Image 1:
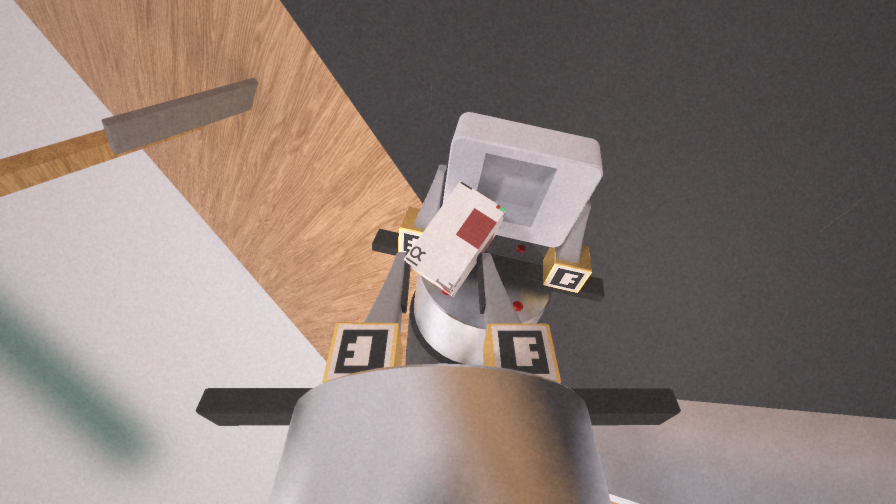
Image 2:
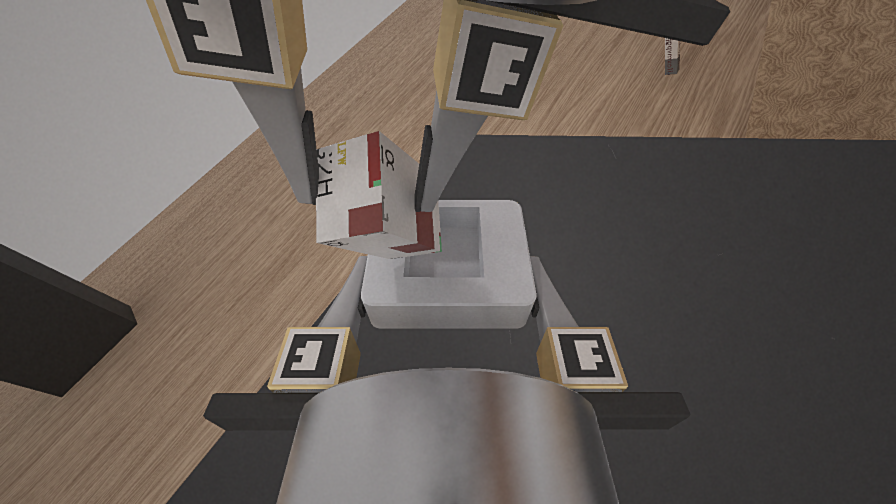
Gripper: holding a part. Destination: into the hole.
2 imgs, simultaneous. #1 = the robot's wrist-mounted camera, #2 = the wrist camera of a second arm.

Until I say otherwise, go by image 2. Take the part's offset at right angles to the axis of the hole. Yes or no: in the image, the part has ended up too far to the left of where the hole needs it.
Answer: Yes
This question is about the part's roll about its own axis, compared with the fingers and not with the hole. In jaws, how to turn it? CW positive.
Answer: +5.1°
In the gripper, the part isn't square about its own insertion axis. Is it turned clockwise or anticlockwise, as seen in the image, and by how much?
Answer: anticlockwise, 5.1°
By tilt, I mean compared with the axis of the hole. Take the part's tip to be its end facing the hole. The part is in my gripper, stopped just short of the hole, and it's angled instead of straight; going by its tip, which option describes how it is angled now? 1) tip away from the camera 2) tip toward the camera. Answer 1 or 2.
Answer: 1
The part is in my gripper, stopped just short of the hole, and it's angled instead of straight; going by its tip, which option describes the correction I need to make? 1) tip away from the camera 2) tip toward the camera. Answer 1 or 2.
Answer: 2
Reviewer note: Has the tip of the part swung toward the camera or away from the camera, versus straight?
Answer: The tip has swung 27.0° away from the camera.
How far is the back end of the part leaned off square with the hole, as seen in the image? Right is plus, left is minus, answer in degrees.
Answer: -24.2°
